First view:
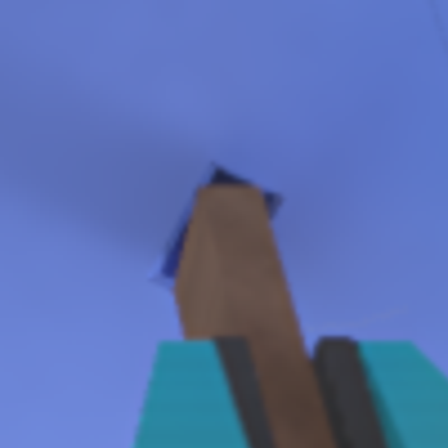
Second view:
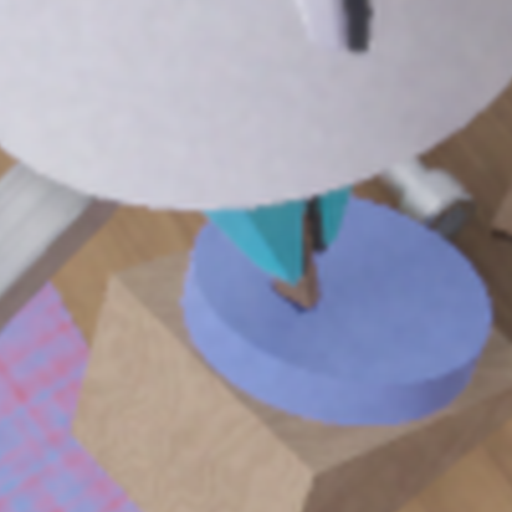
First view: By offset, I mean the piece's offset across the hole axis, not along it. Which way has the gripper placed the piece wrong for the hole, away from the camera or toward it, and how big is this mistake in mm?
Toward the camera, 0.8 mm.
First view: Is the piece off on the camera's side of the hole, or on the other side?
the camera's side
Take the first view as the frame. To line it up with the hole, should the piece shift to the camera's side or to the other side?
the other side
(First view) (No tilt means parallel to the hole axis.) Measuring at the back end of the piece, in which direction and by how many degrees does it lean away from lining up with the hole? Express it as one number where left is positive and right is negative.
-25°
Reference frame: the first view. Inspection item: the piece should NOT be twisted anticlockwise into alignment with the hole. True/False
True
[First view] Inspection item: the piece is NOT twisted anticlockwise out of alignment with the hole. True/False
False
